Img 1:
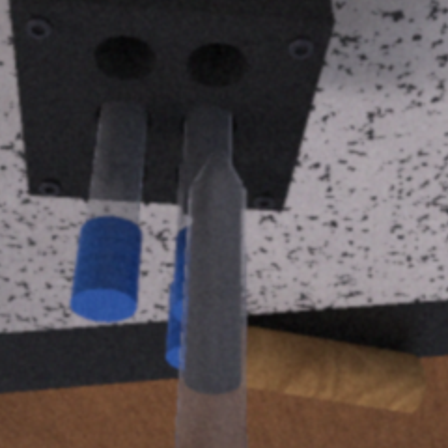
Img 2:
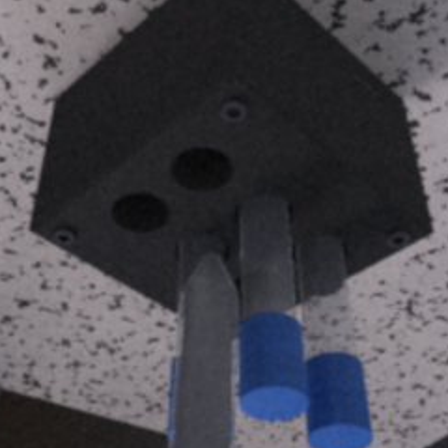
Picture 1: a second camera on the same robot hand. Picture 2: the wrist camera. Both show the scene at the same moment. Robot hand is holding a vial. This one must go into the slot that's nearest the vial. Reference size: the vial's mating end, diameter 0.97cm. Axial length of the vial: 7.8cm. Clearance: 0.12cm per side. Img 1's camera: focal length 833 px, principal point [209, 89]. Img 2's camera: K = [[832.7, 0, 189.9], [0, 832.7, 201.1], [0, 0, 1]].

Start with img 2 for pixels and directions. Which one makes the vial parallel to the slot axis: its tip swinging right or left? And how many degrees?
2 deg left

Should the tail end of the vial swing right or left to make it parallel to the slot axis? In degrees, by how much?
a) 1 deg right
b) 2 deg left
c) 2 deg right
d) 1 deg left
c

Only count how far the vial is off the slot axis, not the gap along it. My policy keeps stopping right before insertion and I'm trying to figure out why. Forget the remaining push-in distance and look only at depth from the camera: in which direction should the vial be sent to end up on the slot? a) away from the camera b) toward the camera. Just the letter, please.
b

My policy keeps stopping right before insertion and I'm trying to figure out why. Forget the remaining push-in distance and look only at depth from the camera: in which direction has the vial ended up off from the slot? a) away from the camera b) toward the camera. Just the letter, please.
a

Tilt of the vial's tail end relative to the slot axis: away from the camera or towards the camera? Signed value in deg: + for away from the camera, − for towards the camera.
0

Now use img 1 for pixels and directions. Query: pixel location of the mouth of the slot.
[216, 65]

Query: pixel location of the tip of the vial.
[218, 154]

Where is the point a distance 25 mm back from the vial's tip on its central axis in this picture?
[215, 273]

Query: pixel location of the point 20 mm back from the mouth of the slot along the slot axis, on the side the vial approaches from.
[216, 144]

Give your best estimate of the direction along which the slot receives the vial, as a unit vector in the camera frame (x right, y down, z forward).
[0.01, -0.72, 0.69]

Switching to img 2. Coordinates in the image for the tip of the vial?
[211, 256]

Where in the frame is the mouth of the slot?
[201, 169]

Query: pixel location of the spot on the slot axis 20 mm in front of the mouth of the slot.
[200, 250]

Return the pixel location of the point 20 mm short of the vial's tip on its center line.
[206, 352]

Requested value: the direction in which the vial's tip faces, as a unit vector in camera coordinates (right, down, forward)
[0.06, -0.73, 0.68]

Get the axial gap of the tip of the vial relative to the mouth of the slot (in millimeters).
20.4

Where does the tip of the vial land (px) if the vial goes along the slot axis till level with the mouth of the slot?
[212, 174]

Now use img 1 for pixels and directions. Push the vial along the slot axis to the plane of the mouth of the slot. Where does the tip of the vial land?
[218, 73]
